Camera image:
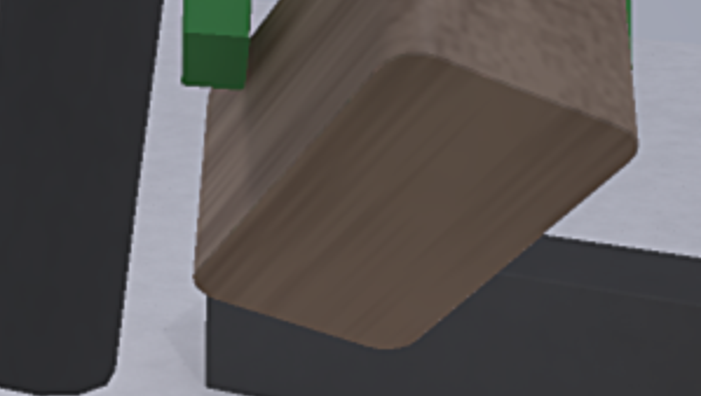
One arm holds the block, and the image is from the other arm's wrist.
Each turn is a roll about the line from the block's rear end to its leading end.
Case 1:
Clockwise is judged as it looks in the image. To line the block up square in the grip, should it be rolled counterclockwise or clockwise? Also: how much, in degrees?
23 degrees counterclockwise
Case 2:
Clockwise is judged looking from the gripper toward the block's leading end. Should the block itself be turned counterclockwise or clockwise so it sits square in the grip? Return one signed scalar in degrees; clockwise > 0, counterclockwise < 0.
23
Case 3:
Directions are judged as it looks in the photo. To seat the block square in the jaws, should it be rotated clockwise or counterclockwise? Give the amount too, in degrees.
23 degrees counterclockwise
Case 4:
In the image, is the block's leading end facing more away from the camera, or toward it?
toward
